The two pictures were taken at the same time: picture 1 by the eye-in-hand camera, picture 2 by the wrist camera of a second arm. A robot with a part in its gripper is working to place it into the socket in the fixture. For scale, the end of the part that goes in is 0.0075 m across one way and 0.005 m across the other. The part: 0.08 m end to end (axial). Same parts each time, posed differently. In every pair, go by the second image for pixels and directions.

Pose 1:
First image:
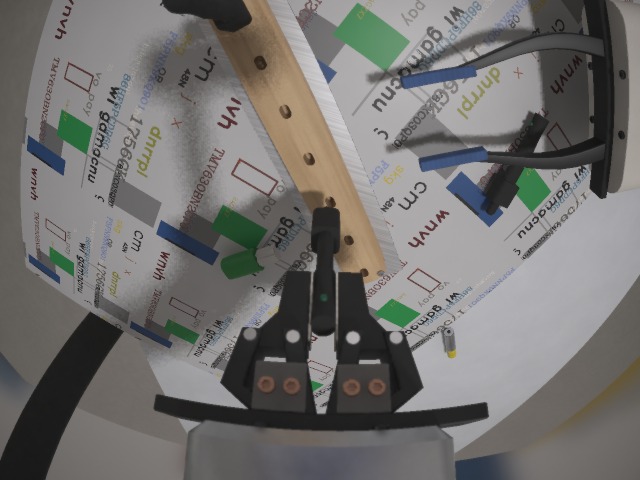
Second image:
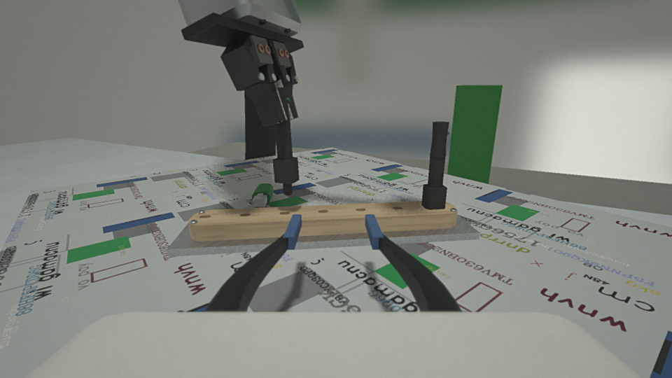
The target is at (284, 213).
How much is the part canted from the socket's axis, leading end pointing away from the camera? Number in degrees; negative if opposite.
-1

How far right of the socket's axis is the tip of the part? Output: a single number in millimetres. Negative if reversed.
+4

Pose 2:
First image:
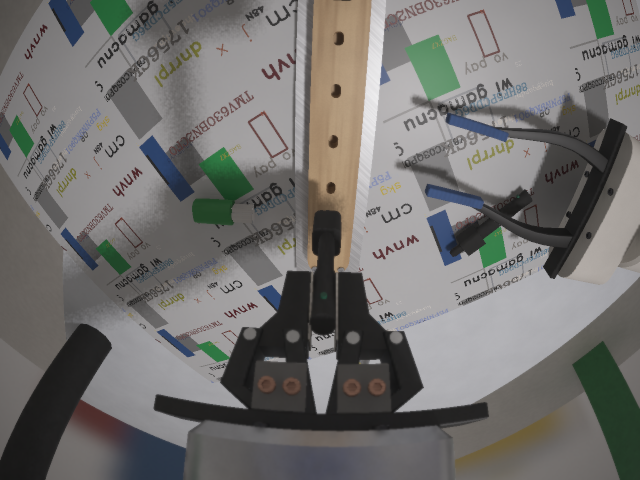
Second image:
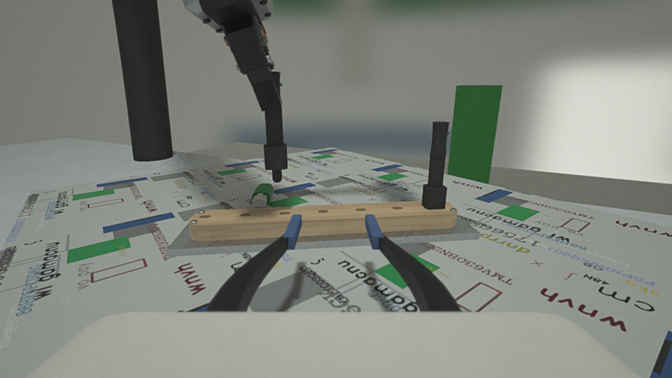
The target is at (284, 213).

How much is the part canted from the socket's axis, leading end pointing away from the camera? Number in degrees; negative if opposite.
-1

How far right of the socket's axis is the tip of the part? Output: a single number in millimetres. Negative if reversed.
-4

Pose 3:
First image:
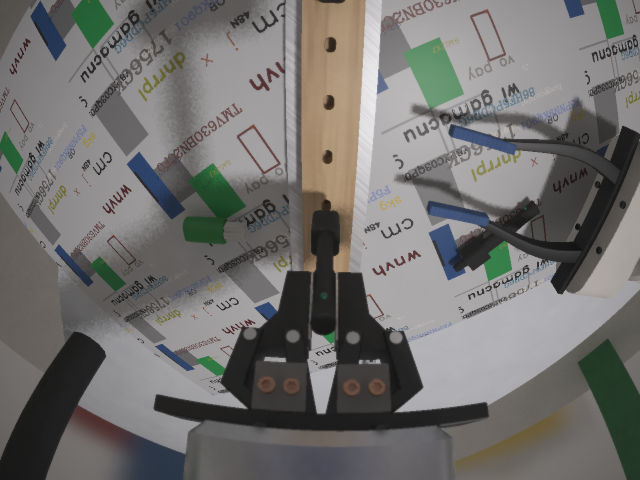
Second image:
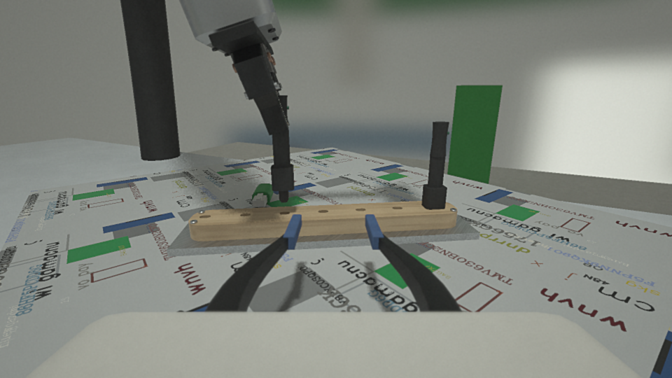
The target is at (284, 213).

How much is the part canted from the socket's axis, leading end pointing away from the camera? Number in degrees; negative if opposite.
0

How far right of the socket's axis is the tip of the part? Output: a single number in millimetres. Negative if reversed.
0

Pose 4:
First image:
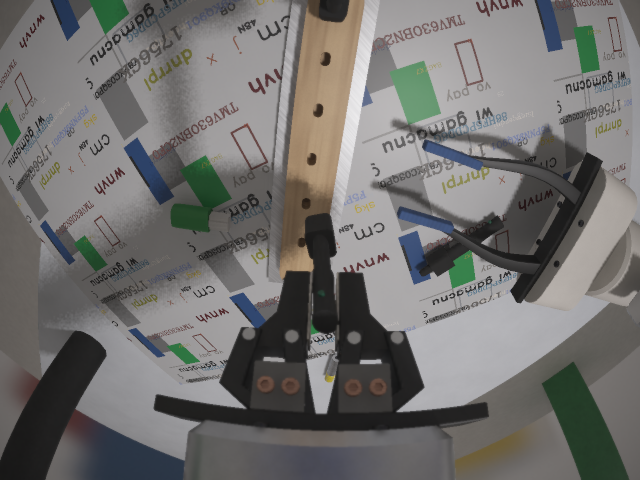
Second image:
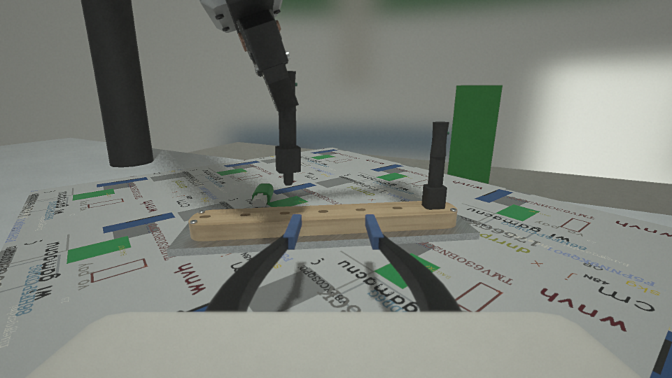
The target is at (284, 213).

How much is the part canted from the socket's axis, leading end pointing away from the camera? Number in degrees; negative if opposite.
+2

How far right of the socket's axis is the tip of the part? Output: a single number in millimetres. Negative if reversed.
+4

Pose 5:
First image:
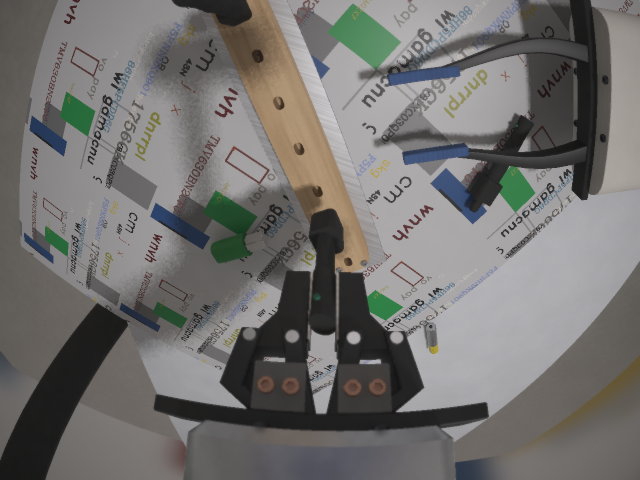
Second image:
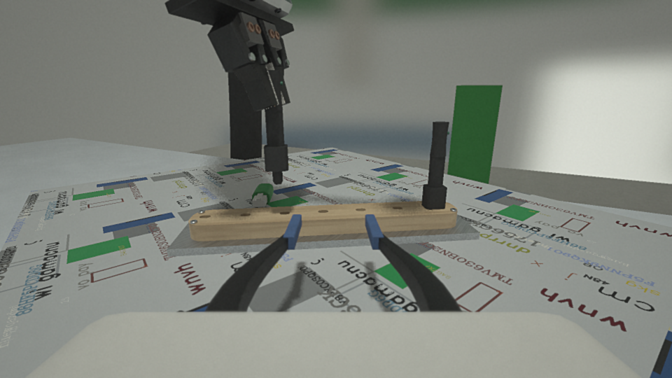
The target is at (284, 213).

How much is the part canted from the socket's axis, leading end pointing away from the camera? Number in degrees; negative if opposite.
-1

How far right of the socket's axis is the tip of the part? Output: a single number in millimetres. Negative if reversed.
-4

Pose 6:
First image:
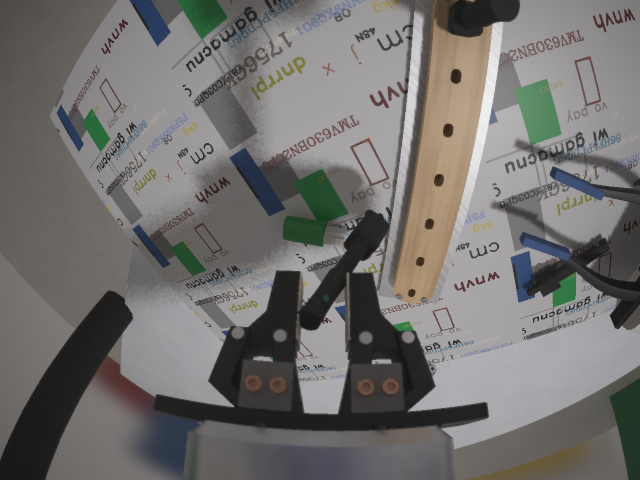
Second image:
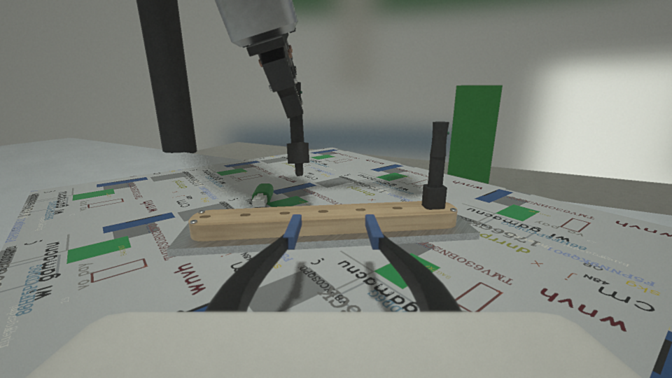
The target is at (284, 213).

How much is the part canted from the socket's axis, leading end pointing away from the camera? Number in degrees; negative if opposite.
-15

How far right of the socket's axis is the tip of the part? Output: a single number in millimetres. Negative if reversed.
+13
